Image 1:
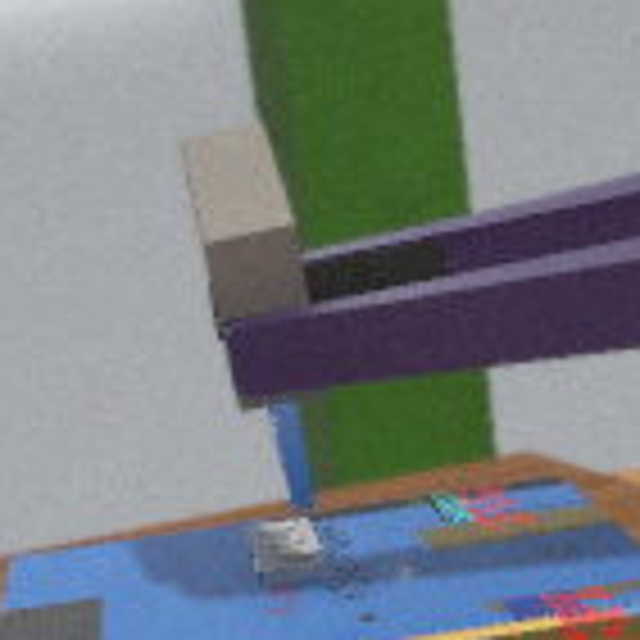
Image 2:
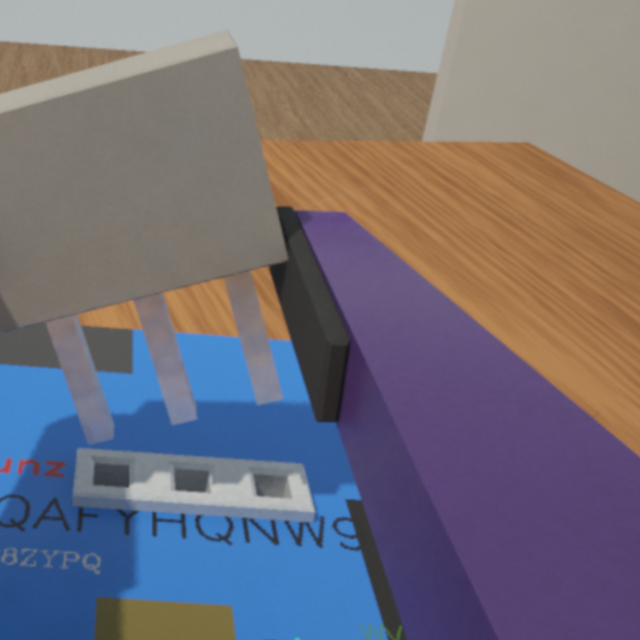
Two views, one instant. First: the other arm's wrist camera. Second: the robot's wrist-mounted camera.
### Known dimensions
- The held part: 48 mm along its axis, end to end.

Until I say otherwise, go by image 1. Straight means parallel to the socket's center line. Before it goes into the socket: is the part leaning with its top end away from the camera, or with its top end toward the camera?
toward
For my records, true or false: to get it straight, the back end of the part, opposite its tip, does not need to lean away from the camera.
False
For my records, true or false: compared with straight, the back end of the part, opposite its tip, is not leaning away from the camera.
True
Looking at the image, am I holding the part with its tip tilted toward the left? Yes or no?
No
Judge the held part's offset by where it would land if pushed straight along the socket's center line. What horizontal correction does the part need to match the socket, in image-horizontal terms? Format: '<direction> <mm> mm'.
left 3.0 mm
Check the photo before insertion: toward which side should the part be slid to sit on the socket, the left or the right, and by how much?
The left, 3.0 mm
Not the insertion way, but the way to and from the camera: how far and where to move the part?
2.6 mm farther from the camera
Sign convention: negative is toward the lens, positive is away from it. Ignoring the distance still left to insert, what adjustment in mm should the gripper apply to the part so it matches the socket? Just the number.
2.6
